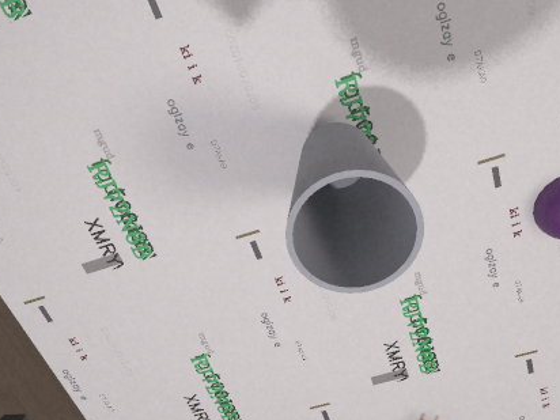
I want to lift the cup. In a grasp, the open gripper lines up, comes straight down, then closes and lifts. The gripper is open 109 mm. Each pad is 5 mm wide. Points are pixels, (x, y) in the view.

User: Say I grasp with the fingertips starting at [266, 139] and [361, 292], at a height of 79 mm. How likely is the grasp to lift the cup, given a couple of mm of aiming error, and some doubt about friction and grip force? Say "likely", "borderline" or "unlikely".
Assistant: borderline
